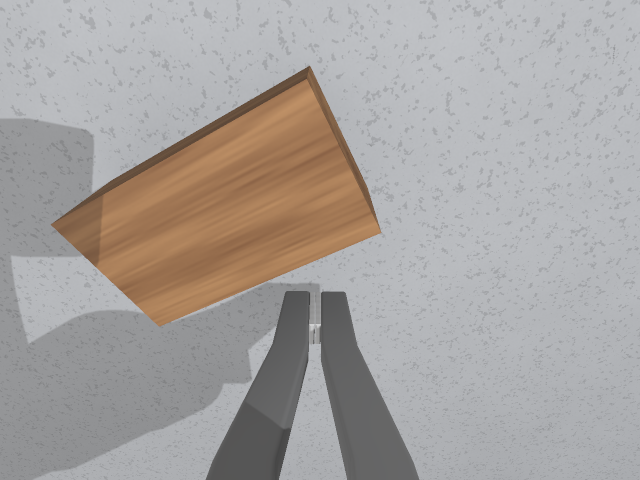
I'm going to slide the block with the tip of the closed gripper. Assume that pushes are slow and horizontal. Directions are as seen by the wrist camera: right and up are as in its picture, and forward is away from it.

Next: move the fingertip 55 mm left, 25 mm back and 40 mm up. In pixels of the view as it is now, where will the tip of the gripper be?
(139, 188)

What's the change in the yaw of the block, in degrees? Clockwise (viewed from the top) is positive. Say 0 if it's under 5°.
43
